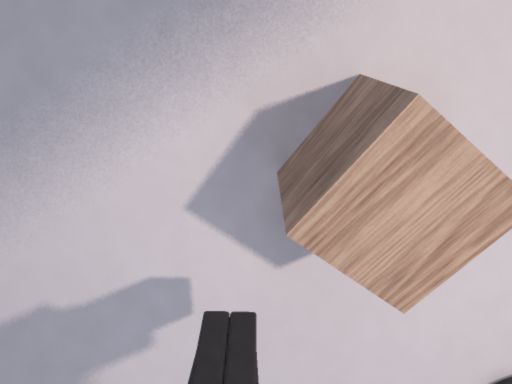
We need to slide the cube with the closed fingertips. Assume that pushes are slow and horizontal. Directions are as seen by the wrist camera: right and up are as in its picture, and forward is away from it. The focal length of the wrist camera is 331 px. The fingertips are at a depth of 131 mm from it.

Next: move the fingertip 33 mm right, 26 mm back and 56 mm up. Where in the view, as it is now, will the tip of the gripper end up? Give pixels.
(326, 192)

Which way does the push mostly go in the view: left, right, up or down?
up

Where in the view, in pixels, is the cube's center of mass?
(380, 185)

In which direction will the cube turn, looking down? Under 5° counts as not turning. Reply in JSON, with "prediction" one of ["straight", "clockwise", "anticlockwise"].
{"prediction": "clockwise"}

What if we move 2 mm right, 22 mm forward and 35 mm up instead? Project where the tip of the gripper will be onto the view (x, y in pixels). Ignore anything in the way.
(238, 237)

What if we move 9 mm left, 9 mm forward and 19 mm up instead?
(211, 279)
